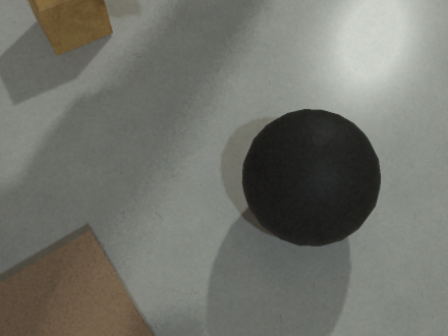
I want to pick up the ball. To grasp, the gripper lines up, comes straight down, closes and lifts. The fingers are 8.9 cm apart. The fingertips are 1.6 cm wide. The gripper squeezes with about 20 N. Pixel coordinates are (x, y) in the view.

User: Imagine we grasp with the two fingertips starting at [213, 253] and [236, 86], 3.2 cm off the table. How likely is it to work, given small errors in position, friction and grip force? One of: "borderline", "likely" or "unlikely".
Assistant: unlikely
